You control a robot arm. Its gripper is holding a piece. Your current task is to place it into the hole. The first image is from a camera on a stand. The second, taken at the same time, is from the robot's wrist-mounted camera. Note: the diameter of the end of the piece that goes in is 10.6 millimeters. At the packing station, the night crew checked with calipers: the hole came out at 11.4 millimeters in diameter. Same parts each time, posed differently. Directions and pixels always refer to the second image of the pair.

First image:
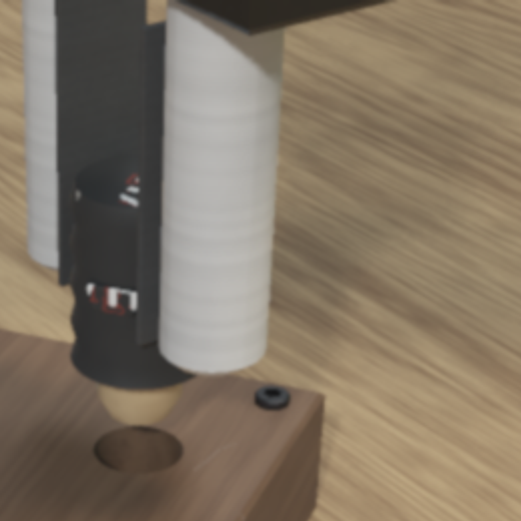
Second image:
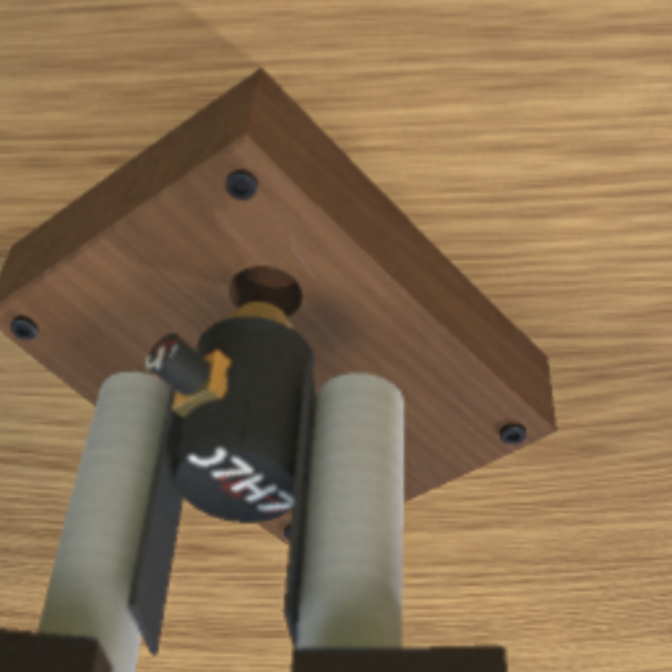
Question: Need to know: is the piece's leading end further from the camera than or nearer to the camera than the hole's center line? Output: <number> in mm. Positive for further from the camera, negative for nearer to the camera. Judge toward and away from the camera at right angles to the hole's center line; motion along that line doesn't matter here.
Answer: 0.0

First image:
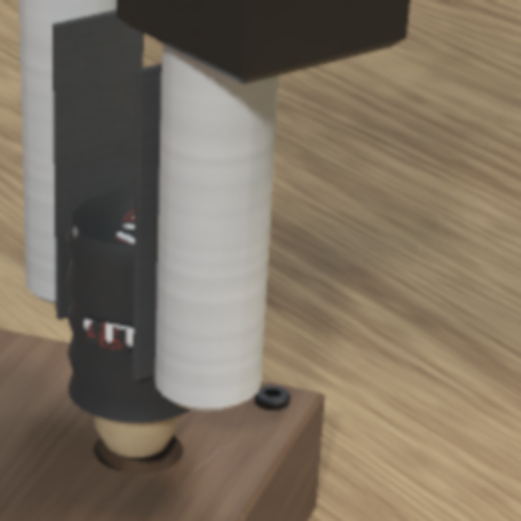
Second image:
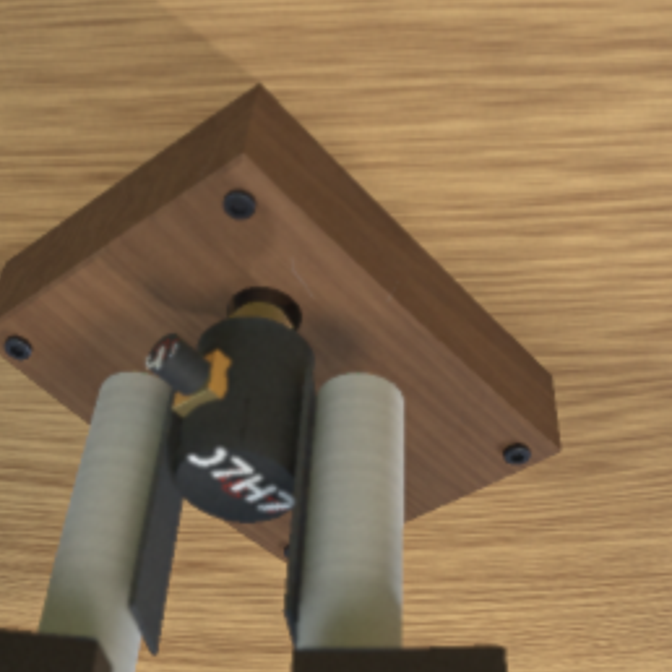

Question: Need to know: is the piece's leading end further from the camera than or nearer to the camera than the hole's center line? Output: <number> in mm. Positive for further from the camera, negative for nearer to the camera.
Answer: 0.3
